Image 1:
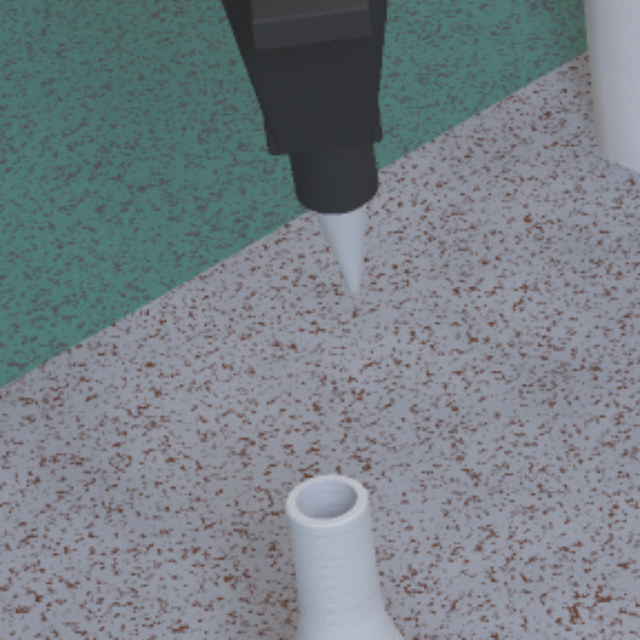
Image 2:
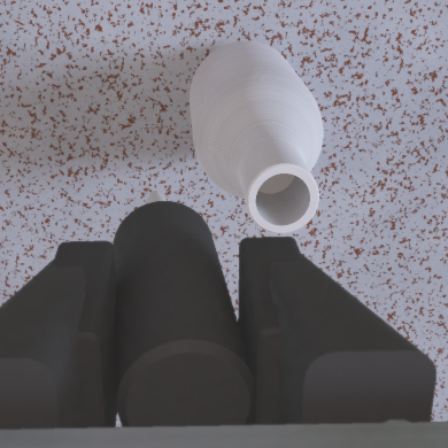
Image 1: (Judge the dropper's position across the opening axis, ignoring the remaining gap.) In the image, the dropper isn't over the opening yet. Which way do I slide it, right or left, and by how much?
Left, 10 mm
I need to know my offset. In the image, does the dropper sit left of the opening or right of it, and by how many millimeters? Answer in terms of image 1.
Right of it, 10 mm
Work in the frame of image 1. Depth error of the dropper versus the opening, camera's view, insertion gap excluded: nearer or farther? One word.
farther
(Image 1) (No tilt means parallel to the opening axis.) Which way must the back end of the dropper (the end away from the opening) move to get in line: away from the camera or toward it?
Away from the camera
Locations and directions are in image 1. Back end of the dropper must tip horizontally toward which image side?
Right
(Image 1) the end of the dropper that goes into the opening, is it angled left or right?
right
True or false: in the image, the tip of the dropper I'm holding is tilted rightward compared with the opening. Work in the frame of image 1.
True
